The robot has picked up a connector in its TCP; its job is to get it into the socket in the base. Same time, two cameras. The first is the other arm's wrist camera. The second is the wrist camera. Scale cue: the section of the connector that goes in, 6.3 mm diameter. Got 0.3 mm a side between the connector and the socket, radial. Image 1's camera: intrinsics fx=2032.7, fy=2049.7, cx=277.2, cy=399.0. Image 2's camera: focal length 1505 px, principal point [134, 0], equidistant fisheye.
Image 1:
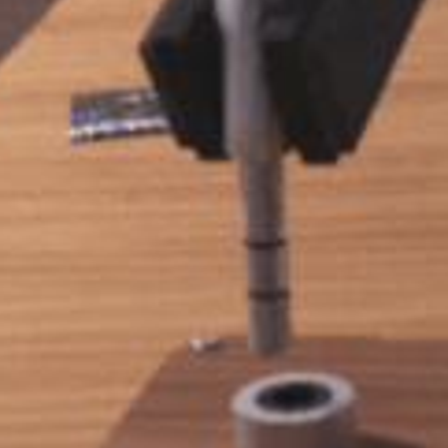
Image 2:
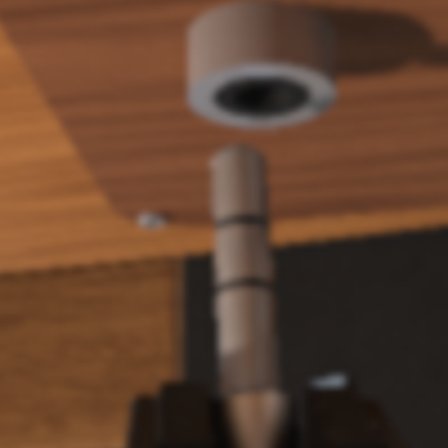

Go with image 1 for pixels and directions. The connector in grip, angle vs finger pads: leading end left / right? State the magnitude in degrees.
left, 3.3°

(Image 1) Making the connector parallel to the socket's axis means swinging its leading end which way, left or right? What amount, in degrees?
right, 1.9°

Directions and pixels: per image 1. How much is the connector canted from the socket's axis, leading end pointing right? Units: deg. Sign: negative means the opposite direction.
-1.9

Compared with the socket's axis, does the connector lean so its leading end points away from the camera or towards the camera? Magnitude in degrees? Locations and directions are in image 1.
away, 0.7°

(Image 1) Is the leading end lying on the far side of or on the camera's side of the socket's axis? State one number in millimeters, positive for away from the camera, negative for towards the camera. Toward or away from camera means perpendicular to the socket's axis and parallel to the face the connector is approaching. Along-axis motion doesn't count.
1.0
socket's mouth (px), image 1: [293, 397]
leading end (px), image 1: [270, 350]
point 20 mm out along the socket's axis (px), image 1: [282, 266]
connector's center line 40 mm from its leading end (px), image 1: [256, 77]
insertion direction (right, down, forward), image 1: [0.08, 0.91, 0.40]
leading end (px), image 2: [238, 152]
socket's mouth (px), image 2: [262, 97]
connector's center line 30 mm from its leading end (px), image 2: [251, 403]
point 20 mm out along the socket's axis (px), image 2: [265, 257]
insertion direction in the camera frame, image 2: [0.02, -0.87, 0.49]
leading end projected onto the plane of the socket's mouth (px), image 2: [237, 98]
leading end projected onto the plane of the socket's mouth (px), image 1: [274, 395]
